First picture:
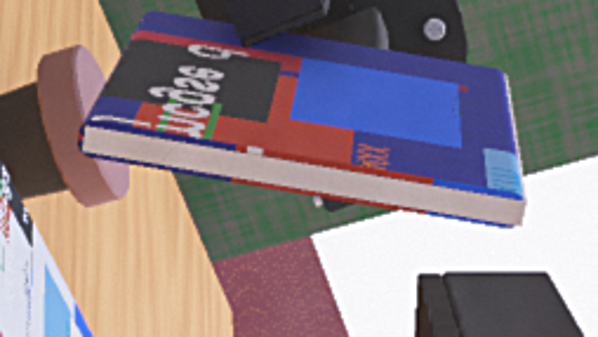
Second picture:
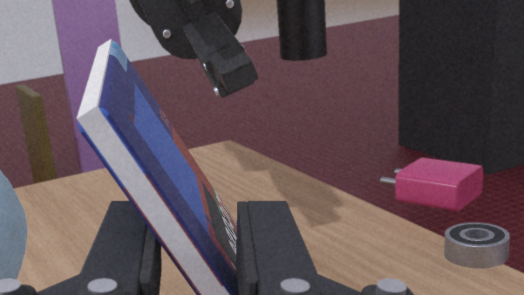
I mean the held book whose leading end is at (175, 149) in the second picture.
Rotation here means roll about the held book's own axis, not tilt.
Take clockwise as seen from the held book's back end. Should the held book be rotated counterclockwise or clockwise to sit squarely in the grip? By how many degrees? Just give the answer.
32 degrees clockwise
